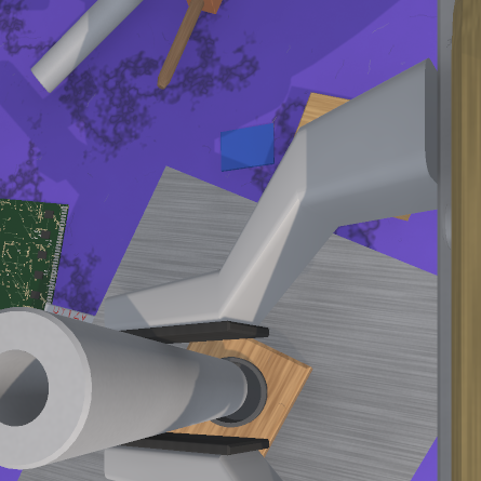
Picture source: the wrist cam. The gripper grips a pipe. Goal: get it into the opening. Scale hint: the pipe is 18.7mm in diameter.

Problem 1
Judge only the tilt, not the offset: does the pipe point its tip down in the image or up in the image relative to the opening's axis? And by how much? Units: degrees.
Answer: 0°

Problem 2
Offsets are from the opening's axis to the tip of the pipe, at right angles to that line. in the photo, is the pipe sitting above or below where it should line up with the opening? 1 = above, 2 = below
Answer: 1

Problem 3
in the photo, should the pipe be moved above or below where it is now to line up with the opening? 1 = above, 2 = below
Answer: 2

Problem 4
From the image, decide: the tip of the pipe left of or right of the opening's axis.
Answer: Left

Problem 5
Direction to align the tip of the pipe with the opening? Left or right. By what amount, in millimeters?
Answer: Right, 1.3 mm

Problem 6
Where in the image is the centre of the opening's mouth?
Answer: (229, 392)

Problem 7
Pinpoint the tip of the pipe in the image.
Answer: (218, 388)

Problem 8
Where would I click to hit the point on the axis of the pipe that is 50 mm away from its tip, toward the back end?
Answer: (179, 388)

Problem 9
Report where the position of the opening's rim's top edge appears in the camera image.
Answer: (229, 361)

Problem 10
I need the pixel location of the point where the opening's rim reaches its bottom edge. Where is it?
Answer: (229, 422)

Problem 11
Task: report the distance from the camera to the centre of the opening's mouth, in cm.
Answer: 19.7 cm

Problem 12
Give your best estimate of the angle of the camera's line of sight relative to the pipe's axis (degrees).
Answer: 11°

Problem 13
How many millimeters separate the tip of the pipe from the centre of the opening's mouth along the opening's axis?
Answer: Unclear from nearly end-on: roughly 7 to 27 mm. A side view would help.

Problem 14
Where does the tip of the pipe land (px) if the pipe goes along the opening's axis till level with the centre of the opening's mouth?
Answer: (226, 388)

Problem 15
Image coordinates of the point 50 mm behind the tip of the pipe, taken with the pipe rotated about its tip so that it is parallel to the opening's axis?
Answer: (179, 388)

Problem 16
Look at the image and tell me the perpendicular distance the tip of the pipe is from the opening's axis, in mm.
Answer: 1.9 mm
